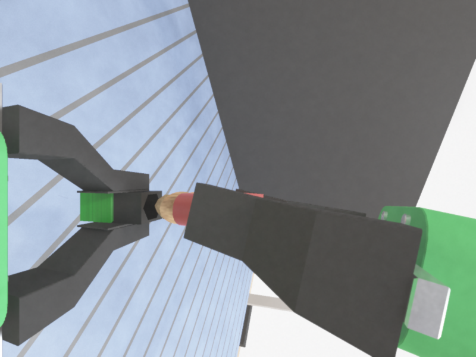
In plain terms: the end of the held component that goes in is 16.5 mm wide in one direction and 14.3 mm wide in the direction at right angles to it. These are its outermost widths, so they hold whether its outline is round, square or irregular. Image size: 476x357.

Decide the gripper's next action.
Tilt the held component's back end 2.0° up in the image and 15.0° farther from the camera, pivoting on its leading end. Turn it 5.1° counterclockwise, as seen from its back end. Shift the held component 1 mm down in the image and 4 mm closer to the camera. Then slide it straight in.
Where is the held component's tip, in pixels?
(160, 205)
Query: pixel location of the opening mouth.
(152, 206)
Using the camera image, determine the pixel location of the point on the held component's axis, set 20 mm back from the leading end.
(184, 207)
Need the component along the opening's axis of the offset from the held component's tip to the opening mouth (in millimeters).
3 mm
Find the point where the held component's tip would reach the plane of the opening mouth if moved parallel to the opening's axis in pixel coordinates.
(156, 205)
